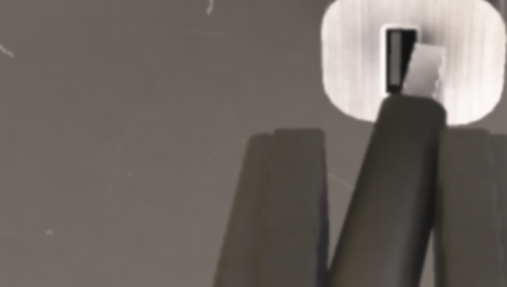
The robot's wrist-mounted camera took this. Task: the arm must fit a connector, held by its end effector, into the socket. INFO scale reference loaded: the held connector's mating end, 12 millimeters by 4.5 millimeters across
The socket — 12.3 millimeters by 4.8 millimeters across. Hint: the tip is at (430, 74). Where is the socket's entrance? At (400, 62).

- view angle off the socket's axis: 35.3°
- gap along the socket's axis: 2.7 mm
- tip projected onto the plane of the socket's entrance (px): (430, 63)
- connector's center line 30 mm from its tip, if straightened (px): (422, 220)

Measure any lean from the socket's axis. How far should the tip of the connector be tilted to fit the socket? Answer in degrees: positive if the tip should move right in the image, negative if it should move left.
-8.0°

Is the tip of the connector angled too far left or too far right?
Too far right

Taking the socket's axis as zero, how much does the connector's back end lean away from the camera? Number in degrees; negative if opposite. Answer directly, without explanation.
7.9

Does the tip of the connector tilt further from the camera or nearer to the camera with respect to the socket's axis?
nearer
